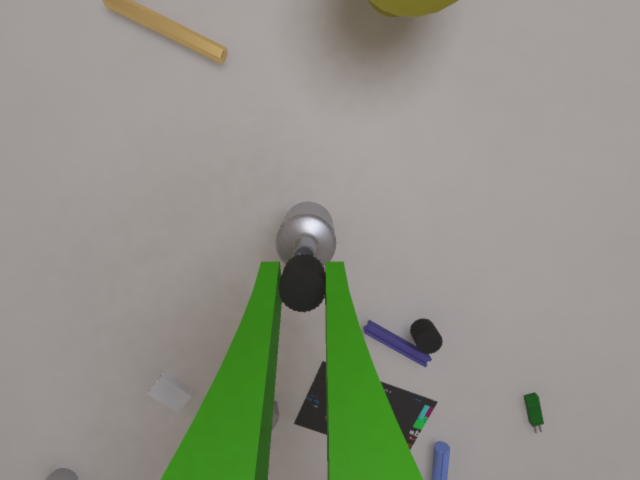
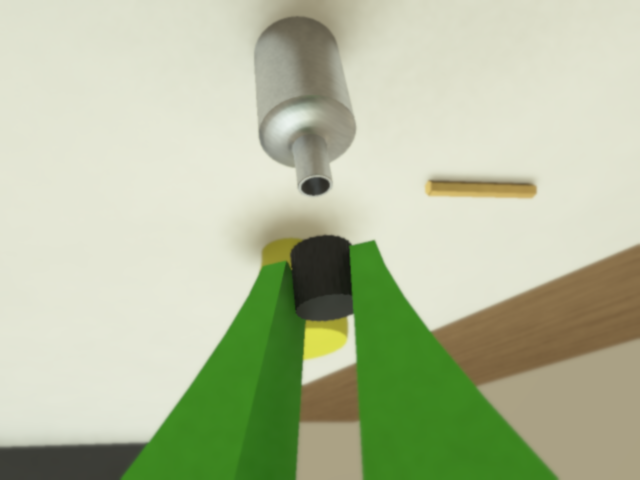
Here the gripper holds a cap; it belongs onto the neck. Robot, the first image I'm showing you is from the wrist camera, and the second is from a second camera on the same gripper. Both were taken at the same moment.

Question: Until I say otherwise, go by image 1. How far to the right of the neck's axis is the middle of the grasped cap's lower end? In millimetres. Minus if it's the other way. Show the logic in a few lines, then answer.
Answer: Leading end at x=304, y=274, neck at x=304, y=256
Gap along the axis ≈ 21.4 mm
Pushed straight on, it lands at x=306, y=257
Its miss has a component of 2.1 px right
Scale that way ≈ 2.27 px/mm
Offset = 2.1 / 2.27 = 0.9 mm
Answer: 0.9
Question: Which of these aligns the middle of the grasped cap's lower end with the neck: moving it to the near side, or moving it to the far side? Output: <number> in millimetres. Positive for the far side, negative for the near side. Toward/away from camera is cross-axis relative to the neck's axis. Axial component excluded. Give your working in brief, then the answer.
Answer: Image 1: leading end at x=304, y=274, neck at x=304, y=256
Image 2: leading end at x=321, y=251, neck at x=315, y=186
Let g be the gap along the axis, d the offset away from image 1's camera, and s the offset to the right in image 1
s ≈ 0.9 mm
In image 1 it looks 6.8 mm out along the axis: 0.31 g + 0.95 d - 0.01 s = 6.8
In image 2 it looks 16.6 mm out along the axis: 0.78 g - 0.63 d + 0.02 s = 16.6
Solving: g = 21.4 mm, d = 0.2 mm
Answer: -0.2
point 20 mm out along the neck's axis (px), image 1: x=301, y=272
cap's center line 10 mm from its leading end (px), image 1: x=302, y=284
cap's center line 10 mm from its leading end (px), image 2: x=326, y=287
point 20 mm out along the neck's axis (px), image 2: x=324, y=246
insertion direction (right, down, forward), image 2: [-0.12, -0.84, 0.52]
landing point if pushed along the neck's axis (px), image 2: x=312, y=186
